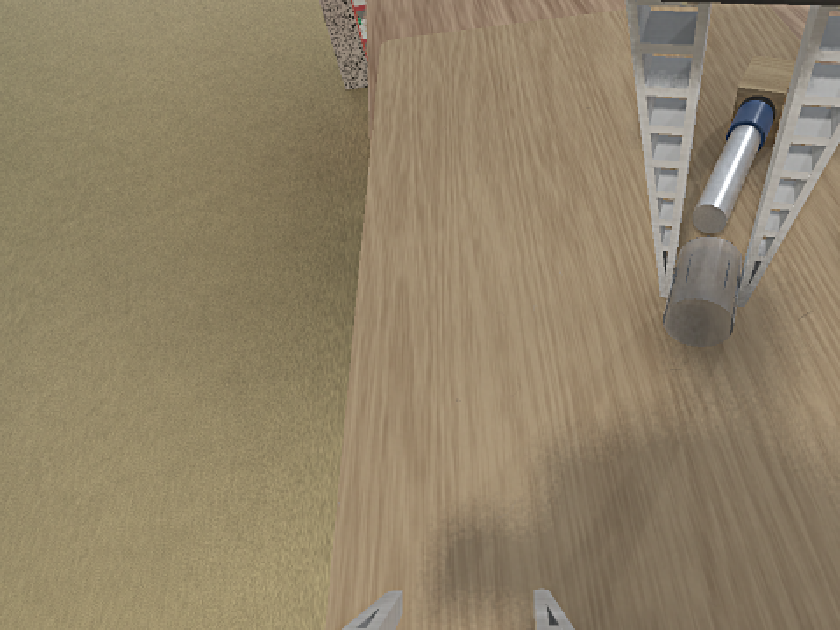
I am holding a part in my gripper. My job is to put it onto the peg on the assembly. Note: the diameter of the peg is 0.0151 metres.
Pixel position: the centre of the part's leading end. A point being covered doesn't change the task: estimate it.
(709, 260)

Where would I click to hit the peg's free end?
(708, 219)

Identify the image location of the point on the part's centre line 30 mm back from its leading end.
(699, 312)

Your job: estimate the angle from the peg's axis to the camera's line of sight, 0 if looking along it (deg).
38 degrees

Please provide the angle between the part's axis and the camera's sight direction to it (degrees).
41 degrees

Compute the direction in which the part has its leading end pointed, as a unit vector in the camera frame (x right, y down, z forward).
[0.30, -0.76, 0.57]

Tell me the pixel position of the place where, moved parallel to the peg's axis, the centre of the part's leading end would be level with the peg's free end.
(725, 222)

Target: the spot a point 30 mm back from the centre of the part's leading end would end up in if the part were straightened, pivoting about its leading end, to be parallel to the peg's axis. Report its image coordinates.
(689, 309)

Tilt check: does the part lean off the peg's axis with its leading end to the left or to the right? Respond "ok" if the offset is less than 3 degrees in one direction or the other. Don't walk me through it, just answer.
Left

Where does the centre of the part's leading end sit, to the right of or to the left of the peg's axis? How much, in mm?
Right, 7.2 mm

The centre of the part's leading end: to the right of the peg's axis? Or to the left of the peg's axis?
Right

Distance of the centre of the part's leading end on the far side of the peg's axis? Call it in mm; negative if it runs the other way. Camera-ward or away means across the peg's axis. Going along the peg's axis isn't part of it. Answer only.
-1.2

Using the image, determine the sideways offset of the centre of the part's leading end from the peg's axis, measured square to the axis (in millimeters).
7.3 mm
